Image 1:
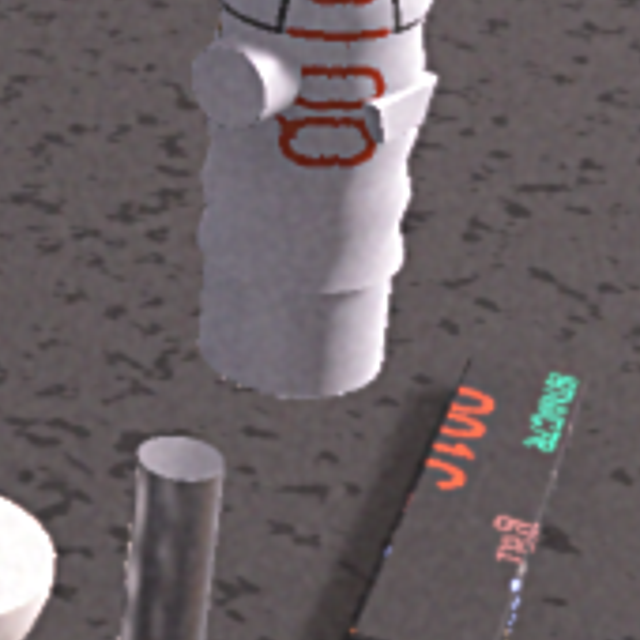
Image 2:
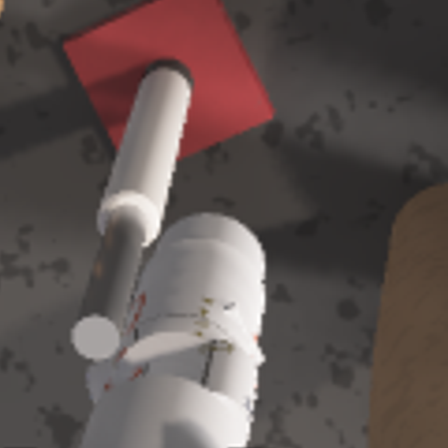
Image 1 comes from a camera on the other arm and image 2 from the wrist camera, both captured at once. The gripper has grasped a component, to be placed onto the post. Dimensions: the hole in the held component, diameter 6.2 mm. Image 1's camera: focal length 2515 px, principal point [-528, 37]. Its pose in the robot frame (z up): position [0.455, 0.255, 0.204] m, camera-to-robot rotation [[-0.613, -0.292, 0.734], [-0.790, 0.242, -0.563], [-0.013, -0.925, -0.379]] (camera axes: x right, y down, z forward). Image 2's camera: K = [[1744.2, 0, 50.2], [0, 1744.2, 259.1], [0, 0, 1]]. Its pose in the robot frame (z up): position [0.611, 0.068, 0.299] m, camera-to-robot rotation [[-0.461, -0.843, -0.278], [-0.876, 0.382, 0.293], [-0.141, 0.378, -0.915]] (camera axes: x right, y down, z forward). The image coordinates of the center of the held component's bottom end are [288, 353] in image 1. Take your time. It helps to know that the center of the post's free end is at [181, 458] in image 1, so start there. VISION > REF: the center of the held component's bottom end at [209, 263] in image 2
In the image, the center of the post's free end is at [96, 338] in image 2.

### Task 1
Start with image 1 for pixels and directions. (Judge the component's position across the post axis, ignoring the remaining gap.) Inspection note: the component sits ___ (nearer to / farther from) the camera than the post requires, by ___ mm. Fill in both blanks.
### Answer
Farther from, 15.6 mm
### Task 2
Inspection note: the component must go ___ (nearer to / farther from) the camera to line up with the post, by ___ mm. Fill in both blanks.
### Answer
Nearer to, 15.6 mm
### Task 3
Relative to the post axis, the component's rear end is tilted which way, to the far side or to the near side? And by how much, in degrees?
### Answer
Near side, 2°
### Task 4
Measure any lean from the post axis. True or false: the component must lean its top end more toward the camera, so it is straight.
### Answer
False
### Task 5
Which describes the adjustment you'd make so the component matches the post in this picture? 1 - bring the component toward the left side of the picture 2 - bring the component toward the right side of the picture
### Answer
1
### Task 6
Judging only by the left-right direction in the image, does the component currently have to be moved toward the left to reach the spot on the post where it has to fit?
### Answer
Yes
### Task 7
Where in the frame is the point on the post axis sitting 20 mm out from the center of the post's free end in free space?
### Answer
[209, 192]
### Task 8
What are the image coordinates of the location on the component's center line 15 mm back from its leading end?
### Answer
[305, 169]
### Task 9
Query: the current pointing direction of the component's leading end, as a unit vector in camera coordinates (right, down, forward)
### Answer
[0.05, 0.91, 0.41]
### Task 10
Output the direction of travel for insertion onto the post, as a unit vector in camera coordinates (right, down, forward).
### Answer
[0.01, 0.93, 0.38]
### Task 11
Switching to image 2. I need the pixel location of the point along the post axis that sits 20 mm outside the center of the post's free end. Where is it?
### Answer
[74, 415]
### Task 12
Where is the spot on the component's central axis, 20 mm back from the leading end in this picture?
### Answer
[189, 339]
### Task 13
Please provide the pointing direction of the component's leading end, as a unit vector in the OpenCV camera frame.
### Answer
[0.18, -0.40, 0.90]
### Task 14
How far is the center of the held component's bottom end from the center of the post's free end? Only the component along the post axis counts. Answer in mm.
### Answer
0.7 mm
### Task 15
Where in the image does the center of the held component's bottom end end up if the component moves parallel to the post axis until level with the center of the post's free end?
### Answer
[209, 261]
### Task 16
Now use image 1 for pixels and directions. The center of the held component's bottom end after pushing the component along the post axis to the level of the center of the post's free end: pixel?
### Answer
[287, 362]
